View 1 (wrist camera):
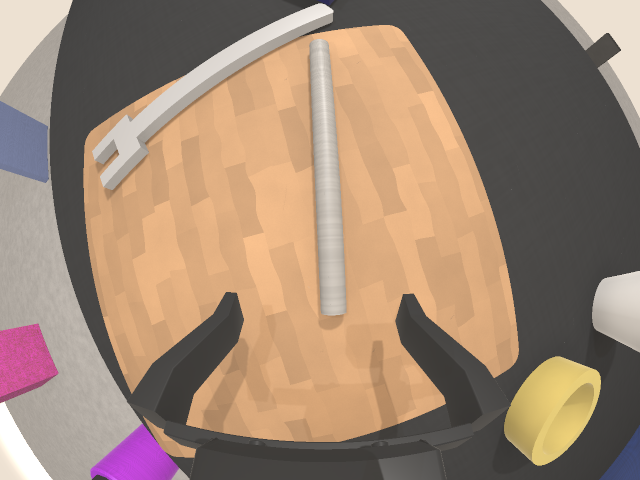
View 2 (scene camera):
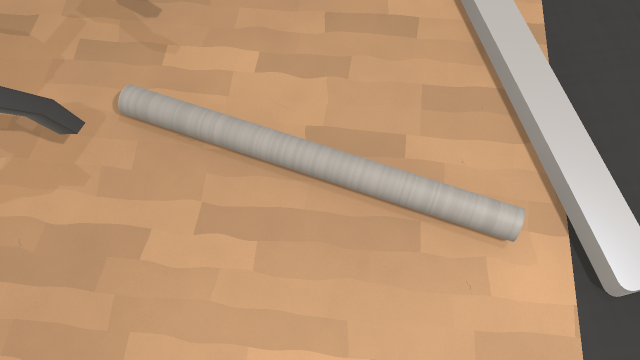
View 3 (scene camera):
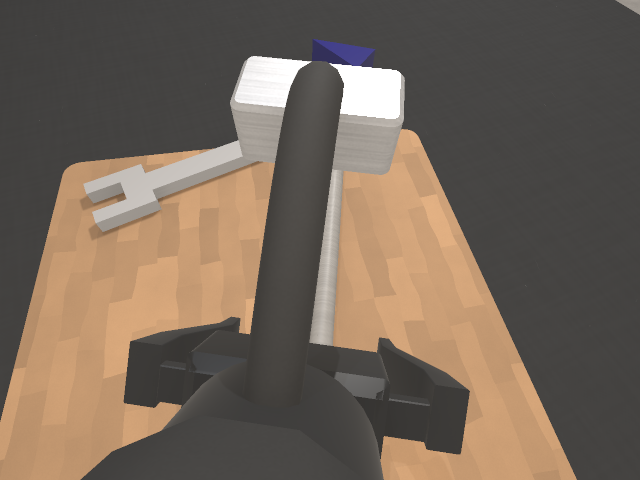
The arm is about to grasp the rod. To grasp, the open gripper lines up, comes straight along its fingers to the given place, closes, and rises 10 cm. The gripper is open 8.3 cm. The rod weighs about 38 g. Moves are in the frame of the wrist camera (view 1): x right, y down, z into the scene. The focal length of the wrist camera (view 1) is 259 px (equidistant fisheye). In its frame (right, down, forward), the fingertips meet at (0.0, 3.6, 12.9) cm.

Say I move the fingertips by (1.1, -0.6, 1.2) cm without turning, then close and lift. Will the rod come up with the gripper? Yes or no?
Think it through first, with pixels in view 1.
Open fingertips: (265, 292) and (410, 292)
Their height above the table: 2.7 cm
Way in: clear.
Between the pads: nothing. They close 0.5 cm short of it.
Answer: No
